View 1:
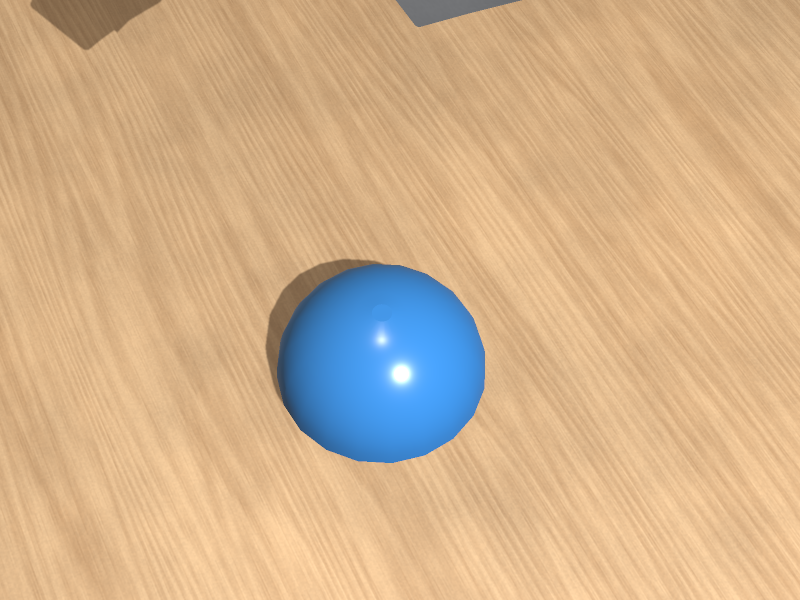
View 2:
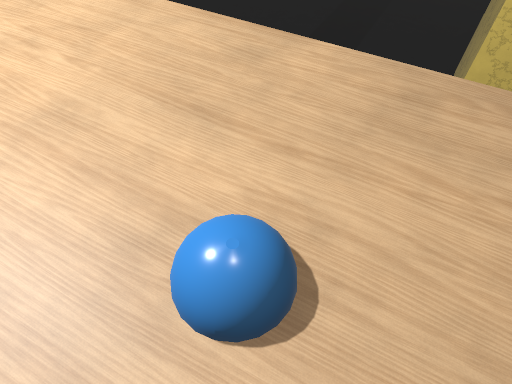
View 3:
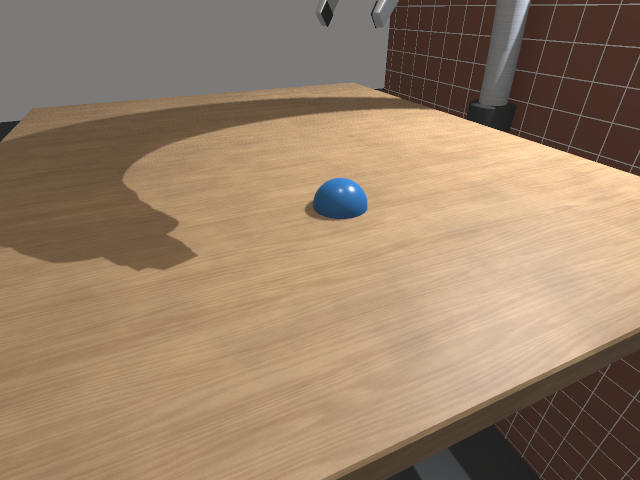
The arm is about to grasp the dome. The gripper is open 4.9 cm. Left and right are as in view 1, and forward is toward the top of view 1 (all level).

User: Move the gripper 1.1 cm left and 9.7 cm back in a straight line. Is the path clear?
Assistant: Yes.
